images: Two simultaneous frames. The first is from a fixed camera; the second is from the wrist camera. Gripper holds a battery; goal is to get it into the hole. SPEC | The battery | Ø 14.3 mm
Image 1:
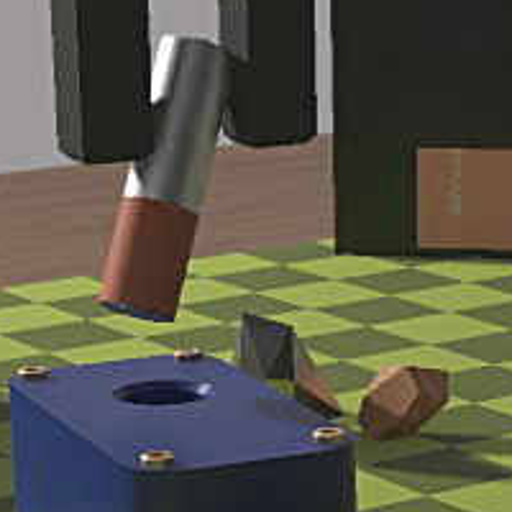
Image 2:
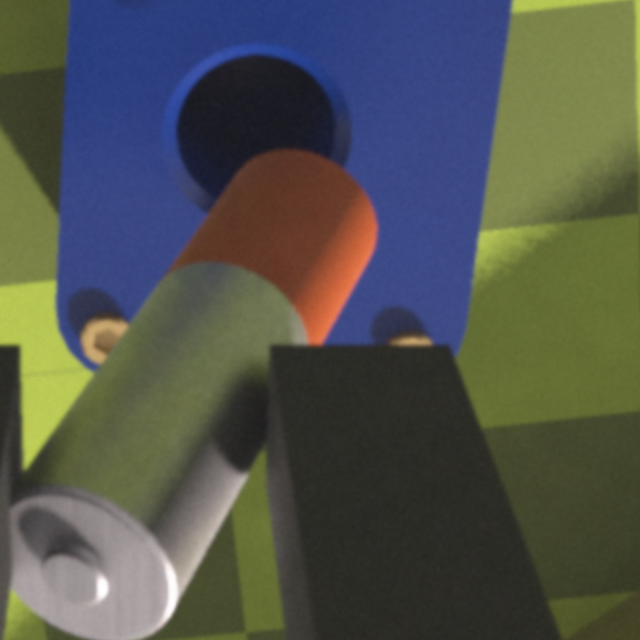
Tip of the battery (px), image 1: x=136, y=313
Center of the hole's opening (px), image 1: x=163, y=392
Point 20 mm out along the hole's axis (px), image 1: x=159, y=284
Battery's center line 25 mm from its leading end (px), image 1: x=167, y=180
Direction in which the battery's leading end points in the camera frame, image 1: [-0.23, 0.97, -0.05]
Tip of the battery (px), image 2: x=302, y=217
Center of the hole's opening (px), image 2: x=256, y=136
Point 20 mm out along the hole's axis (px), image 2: x=269, y=204
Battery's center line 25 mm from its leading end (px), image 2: x=204, y=370
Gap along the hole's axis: 14.5 mm
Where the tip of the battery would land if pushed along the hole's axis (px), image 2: x=290, y=167
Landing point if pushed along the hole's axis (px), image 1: x=139, y=391
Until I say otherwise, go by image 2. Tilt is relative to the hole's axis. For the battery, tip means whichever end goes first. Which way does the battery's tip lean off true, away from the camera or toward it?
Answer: Toward
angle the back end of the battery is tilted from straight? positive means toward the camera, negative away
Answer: -6.9°
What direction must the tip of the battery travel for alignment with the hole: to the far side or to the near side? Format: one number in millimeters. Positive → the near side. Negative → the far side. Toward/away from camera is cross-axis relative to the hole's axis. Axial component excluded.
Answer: 3.8
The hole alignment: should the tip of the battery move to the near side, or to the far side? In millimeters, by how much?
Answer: Near side, 3.8 mm
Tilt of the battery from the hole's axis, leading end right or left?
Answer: Right
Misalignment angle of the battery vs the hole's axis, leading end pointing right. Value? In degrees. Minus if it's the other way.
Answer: 24.6
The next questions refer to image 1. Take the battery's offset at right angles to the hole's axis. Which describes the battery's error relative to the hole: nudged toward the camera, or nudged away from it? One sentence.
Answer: It's nudged away from the camera.
